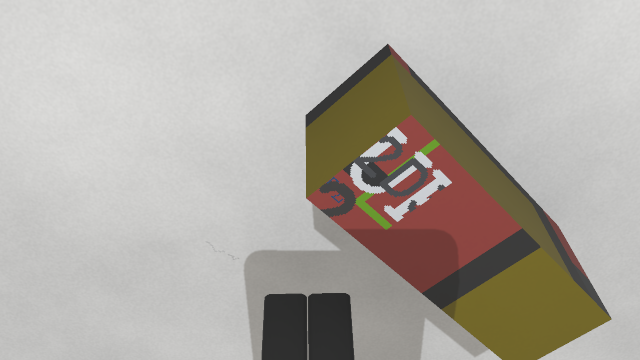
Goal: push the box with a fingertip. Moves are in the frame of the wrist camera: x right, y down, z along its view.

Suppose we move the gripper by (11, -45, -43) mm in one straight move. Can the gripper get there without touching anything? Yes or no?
No

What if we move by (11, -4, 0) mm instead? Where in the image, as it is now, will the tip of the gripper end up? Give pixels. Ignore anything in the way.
(357, 294)
